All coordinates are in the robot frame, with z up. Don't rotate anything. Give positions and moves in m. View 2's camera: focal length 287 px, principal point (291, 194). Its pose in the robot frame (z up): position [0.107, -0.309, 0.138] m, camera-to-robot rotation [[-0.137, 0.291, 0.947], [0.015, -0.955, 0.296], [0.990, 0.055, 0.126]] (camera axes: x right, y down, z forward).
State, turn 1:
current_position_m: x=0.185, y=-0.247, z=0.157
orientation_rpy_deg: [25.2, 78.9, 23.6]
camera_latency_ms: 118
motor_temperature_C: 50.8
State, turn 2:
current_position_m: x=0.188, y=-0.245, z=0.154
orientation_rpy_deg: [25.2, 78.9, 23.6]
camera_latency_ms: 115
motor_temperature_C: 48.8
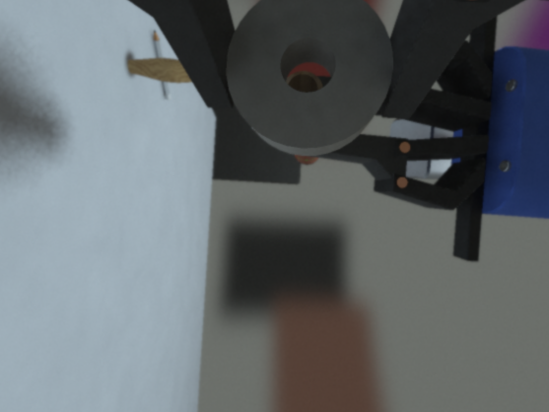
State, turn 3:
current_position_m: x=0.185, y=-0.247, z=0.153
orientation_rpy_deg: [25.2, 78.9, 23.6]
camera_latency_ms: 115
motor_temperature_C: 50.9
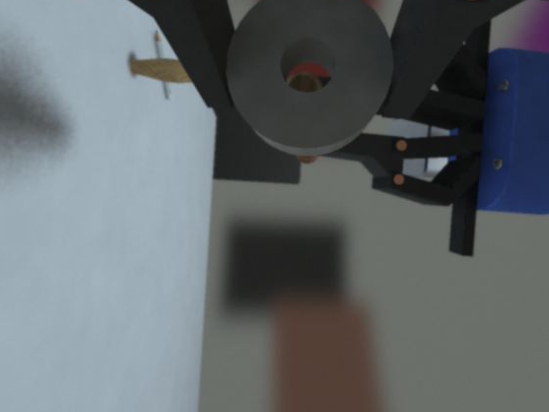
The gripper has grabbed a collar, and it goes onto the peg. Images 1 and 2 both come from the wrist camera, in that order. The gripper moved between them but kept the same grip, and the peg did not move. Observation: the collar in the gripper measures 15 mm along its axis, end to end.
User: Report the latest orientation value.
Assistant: [25.2, 78.9, 23.6]

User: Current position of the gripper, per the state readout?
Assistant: x=0.185, y=-0.247, z=0.153
